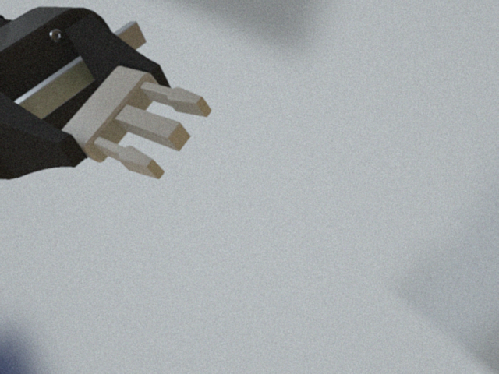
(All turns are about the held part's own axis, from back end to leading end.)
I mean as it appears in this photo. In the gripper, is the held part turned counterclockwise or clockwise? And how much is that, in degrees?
12° counterclockwise

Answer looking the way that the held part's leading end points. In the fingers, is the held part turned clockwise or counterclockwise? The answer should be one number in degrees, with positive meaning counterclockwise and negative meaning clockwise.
-12

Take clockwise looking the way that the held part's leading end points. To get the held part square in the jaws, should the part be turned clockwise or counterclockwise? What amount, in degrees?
12° counterclockwise
